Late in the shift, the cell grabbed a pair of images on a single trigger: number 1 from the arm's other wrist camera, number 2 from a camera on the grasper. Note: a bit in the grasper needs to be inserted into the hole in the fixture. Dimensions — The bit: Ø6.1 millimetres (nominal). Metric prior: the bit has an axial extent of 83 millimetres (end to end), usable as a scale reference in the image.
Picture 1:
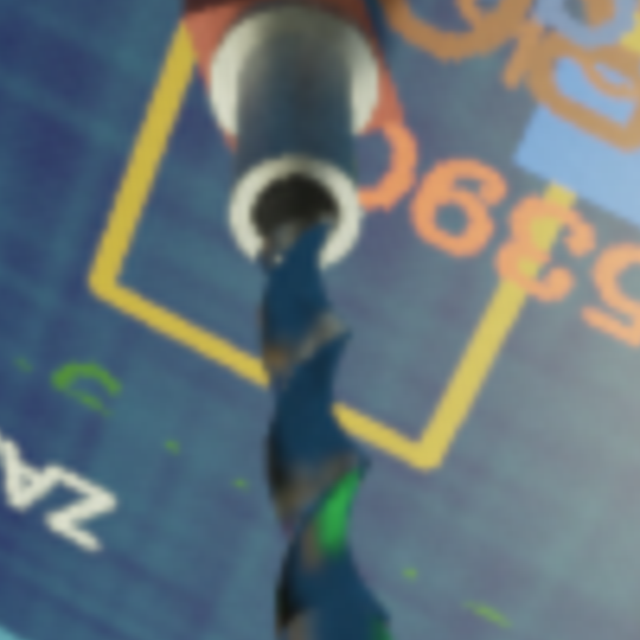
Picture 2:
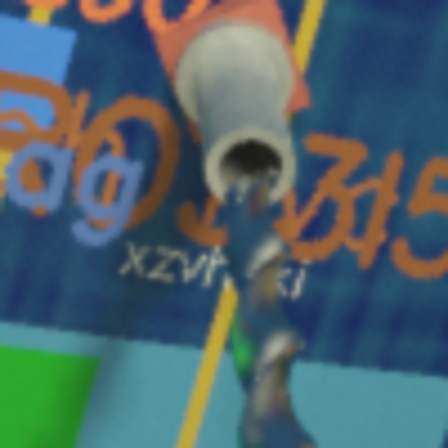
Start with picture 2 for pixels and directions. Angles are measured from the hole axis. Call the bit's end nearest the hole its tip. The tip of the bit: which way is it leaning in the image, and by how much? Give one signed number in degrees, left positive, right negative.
-2°

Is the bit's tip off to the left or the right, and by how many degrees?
The right, 2°
